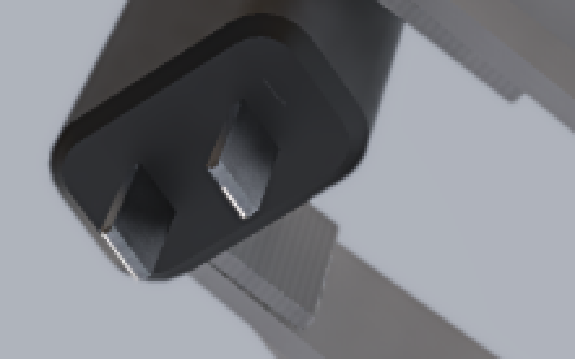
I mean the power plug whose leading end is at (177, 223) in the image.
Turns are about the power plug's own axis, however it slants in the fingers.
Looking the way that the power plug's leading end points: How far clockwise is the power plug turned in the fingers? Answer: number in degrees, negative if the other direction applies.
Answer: -17
